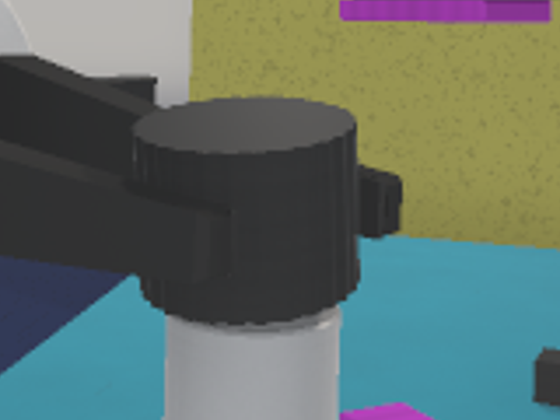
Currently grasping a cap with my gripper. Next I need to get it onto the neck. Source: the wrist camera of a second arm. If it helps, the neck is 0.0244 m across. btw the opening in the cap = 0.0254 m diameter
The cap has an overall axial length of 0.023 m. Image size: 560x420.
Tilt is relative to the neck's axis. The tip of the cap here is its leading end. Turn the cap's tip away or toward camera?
toward
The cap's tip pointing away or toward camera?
away
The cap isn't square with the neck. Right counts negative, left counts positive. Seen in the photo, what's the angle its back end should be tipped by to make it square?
-4°
